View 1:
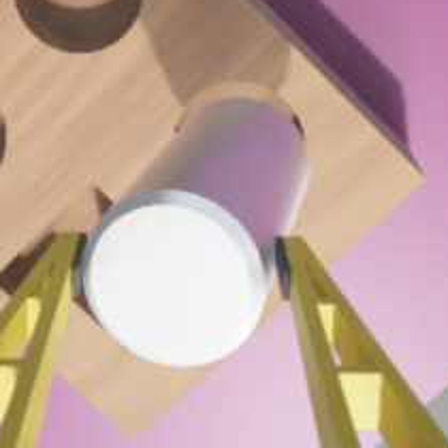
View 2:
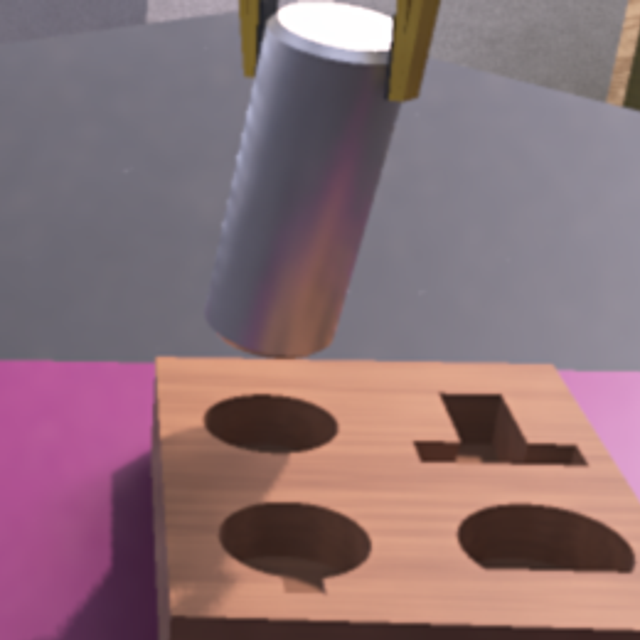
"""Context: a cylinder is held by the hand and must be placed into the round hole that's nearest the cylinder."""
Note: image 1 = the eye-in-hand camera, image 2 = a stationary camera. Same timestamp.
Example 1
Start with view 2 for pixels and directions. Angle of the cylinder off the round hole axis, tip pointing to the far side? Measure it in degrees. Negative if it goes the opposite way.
+5.8
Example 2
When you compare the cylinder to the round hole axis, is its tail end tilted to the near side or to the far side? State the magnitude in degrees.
near side, 5.8 deg
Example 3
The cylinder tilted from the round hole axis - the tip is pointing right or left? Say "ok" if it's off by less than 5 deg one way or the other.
left
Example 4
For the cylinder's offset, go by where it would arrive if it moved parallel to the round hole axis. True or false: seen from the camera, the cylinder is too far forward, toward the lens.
True
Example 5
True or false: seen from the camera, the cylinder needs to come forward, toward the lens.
False
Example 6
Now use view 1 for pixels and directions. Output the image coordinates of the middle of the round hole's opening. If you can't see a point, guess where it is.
(238,146)
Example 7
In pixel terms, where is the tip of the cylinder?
(241,161)
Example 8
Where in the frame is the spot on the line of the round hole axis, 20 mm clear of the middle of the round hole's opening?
(237,170)
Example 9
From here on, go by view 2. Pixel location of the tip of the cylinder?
(267,329)
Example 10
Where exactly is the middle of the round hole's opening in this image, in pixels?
(270,422)
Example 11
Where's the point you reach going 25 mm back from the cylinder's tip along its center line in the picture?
(292,231)
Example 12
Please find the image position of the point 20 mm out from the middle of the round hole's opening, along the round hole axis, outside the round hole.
(278,347)
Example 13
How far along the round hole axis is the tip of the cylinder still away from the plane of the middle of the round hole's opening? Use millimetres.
25.3 mm
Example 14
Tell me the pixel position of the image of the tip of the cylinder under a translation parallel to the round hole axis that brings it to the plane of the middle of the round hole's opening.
(257,426)
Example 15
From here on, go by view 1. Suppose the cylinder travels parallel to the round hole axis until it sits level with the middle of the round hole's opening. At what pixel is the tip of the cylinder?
(242,132)
